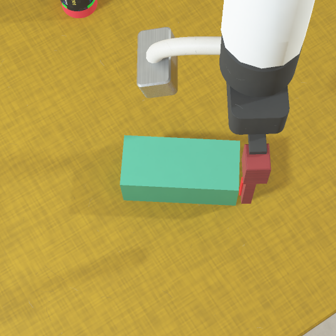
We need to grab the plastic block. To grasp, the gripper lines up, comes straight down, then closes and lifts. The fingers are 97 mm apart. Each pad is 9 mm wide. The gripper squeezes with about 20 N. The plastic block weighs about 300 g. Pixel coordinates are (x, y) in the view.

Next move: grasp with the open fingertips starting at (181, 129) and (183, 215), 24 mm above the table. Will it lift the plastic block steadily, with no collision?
Yes.
